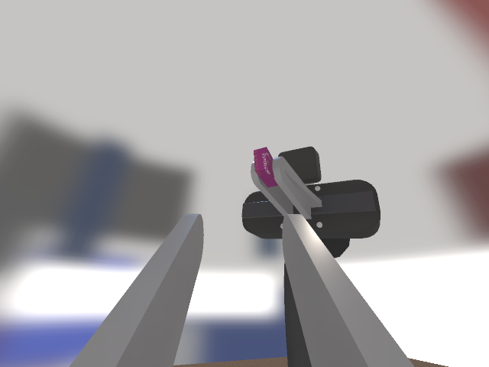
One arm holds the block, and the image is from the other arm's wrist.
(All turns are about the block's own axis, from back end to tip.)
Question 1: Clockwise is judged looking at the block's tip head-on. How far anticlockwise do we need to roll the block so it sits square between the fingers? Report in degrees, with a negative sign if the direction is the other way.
-7
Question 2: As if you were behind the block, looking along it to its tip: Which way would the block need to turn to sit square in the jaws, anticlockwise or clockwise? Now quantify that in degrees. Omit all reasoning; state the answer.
7° anticlockwise
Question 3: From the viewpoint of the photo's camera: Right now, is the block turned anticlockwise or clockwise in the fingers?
Anticlockwise
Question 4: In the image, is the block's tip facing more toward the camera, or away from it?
Toward
